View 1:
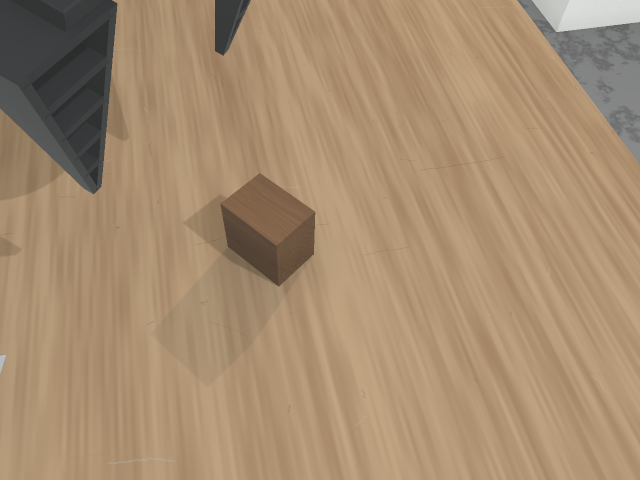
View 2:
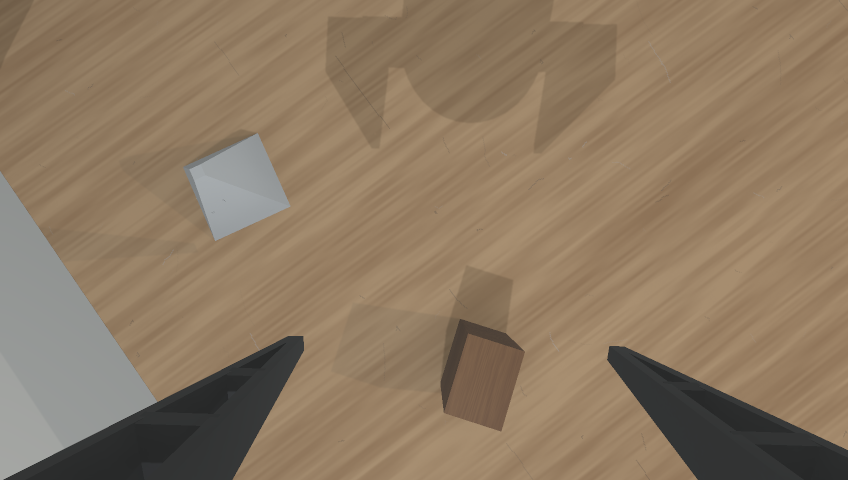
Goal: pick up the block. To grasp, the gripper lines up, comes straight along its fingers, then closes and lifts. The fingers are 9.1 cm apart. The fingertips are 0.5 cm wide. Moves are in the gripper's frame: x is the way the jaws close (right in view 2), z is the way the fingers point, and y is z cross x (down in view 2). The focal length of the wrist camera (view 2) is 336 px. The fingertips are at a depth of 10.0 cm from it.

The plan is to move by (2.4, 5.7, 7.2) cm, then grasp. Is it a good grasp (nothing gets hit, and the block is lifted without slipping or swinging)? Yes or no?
Yes
